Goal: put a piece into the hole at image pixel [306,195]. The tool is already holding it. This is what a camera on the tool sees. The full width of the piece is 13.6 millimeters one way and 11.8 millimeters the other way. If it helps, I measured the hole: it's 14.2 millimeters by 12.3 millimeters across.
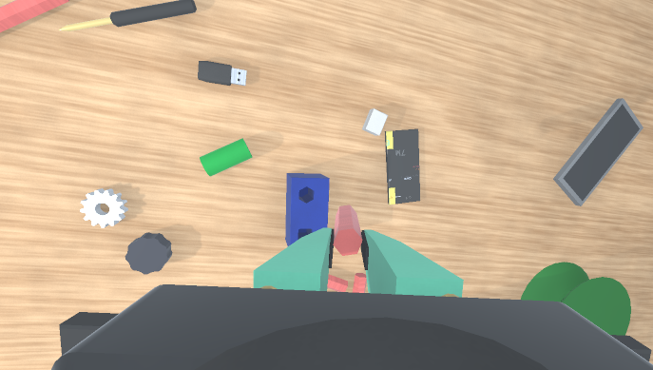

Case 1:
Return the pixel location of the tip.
[346, 214]

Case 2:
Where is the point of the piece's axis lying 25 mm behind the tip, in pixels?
[346, 222]

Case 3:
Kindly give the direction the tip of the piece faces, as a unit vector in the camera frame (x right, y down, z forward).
[0.00, -0.15, 0.99]

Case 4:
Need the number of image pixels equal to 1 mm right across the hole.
1.2

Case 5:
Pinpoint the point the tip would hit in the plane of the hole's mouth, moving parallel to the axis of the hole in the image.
[323, 196]

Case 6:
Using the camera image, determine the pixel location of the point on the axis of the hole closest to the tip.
[323, 212]

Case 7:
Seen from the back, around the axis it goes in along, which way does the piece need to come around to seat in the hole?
Counterclockwise

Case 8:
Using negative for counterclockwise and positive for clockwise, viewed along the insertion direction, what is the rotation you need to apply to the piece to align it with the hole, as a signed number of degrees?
-19°

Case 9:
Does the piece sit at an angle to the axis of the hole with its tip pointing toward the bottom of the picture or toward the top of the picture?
Down

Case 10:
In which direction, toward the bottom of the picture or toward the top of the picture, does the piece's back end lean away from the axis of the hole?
Up

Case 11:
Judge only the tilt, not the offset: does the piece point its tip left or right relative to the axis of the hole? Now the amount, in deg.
14 degrees right

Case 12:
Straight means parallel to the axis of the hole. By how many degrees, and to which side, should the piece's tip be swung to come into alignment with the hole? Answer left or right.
14 degrees, left

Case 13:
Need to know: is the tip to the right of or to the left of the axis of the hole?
Right

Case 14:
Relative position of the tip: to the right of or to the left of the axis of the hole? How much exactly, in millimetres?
14.7 mm right

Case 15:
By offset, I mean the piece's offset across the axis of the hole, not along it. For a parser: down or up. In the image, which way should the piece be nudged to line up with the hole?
up

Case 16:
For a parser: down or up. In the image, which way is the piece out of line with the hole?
down
